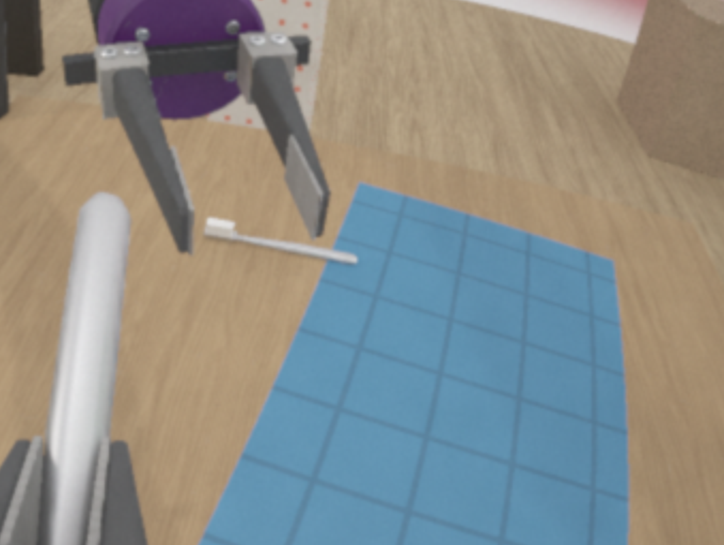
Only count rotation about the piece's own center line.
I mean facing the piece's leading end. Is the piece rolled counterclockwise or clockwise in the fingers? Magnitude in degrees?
18 degrees counterclockwise
